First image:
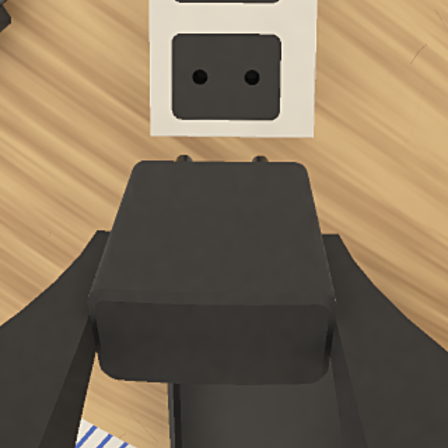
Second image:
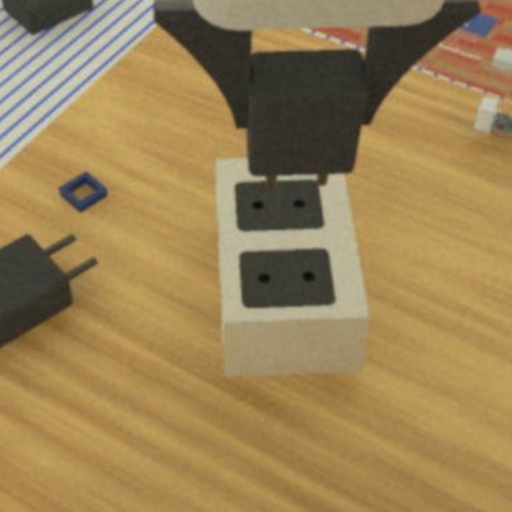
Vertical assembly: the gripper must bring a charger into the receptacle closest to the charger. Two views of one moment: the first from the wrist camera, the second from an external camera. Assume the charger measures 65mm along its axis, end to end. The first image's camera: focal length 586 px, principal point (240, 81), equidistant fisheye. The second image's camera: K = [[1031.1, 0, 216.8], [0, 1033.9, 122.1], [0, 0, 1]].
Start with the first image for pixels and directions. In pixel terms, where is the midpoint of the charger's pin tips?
(222, 161)

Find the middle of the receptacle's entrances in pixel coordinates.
(225, 77)

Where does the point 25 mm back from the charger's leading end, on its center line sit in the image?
(219, 214)

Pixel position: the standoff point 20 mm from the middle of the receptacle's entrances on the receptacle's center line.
(224, 85)

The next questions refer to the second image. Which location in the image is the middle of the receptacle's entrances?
(286, 277)

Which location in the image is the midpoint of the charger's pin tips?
(296, 183)

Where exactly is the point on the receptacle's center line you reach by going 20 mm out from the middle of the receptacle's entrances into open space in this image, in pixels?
(287, 246)

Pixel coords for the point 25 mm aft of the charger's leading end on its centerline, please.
(300, 143)

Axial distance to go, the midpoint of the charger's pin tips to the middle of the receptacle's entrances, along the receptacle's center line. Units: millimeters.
69.4 mm

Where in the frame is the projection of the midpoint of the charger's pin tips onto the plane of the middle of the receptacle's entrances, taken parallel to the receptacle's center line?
(291, 300)

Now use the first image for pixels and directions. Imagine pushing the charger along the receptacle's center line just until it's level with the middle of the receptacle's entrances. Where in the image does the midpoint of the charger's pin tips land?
(228, 110)

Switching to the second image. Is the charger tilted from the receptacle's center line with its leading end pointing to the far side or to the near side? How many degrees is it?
11° to the far side

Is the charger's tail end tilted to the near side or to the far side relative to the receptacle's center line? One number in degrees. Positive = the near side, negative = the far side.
11

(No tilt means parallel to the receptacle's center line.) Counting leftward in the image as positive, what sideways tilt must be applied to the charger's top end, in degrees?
2°

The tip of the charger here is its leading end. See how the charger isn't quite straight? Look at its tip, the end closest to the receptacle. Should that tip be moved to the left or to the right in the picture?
Right

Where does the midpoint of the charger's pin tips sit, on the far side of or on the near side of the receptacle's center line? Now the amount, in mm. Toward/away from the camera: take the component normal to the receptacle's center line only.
12.0 mm to the near side

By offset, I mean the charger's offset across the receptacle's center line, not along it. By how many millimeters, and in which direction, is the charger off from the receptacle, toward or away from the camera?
12.0 mm toward the camera
